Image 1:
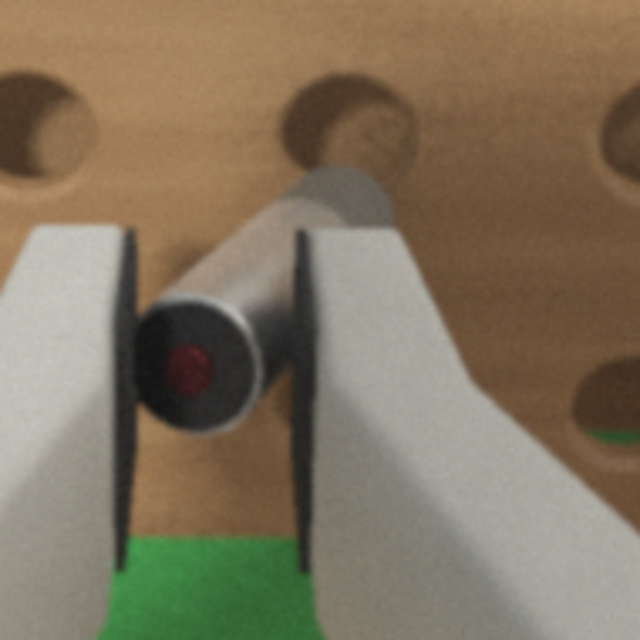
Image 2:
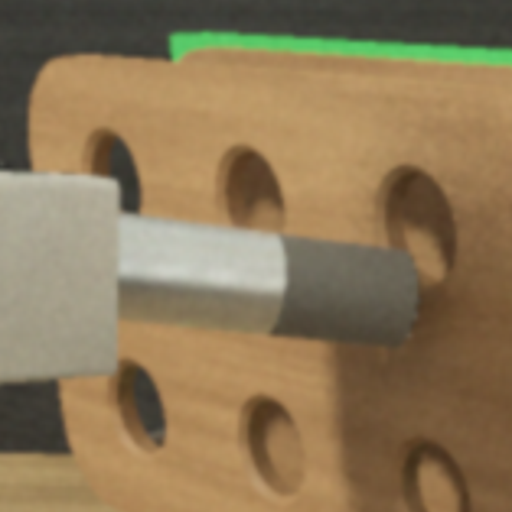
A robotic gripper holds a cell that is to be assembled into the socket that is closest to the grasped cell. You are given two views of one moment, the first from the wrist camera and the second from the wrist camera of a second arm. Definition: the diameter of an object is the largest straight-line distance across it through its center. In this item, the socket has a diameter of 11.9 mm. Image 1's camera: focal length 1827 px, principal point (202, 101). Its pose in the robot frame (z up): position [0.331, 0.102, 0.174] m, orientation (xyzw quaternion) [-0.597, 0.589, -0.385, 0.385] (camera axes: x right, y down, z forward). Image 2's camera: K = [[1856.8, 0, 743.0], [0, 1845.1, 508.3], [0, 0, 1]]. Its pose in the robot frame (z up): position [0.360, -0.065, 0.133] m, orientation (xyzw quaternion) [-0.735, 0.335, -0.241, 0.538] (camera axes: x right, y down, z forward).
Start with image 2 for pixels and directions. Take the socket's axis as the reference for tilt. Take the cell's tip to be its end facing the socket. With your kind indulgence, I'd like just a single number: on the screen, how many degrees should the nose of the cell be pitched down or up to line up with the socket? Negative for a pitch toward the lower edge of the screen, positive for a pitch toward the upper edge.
+16.1°
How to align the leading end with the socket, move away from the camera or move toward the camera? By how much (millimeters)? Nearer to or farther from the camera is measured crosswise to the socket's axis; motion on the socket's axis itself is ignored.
Toward, 1.9 mm
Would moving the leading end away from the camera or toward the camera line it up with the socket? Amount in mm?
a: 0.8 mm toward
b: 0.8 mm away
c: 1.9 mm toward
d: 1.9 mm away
c
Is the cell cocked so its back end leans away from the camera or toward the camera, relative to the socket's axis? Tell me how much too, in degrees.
Away, 15.0°
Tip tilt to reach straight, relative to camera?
15.0° away from the camera.
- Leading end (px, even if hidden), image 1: (340, 219)
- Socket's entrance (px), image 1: (345, 140)
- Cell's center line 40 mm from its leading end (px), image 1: (208, 349)
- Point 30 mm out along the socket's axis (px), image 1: (370, 305)
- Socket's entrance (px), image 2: (413, 229)
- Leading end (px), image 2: (401, 299)
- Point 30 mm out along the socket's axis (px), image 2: (161, 269)
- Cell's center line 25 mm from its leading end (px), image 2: (162, 271)
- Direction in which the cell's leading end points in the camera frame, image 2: [0.84, 0.05, 0.54]
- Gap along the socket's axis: 1.9 mm
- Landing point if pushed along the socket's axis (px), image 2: (415, 296)
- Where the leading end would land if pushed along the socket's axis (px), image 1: (339, 209)
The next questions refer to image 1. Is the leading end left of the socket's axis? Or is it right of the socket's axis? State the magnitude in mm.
Left, 1.5 mm
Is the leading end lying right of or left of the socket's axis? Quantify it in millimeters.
Left, 1.5 mm
